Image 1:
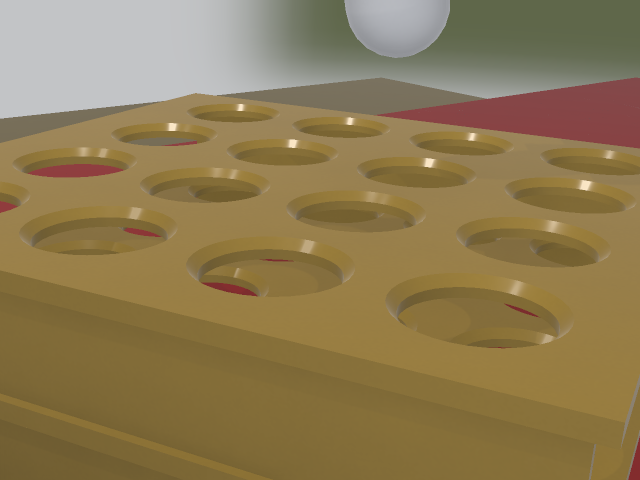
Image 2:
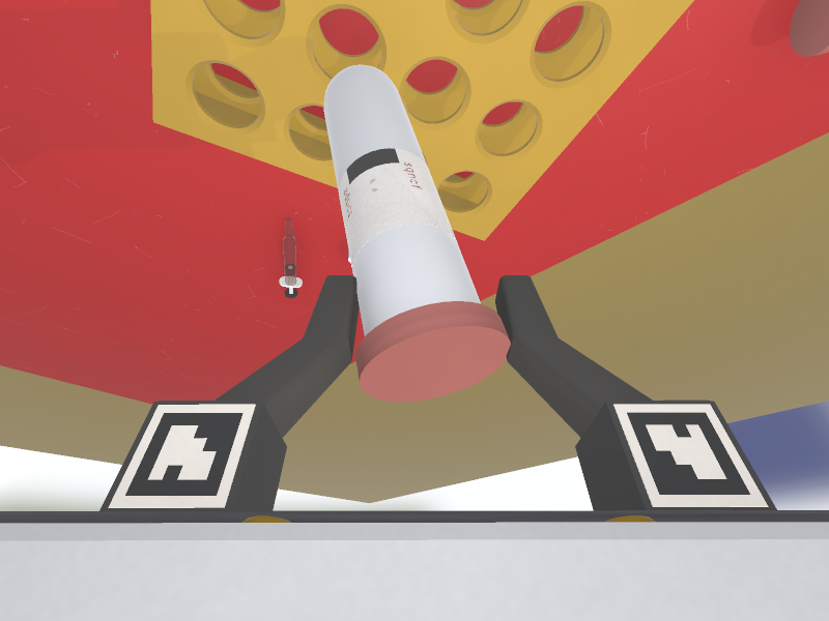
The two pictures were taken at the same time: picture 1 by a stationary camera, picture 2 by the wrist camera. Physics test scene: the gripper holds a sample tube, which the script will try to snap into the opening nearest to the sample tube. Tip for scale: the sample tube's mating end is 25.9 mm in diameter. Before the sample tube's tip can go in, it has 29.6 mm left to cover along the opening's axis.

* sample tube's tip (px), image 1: [403, 55]
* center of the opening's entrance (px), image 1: [416, 171]
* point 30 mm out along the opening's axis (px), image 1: [424, 55]
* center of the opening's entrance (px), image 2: [346, 51]
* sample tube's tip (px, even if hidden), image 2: [357, 90]
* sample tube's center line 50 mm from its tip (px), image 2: [383, 180]
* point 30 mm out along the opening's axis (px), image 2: [342, 89]
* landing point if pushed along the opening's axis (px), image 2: [360, 53]
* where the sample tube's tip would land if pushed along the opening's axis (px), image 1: [396, 170]
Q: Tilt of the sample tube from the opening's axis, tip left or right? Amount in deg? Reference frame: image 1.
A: right, 10°
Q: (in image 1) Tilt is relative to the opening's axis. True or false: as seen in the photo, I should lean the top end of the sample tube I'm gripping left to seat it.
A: False
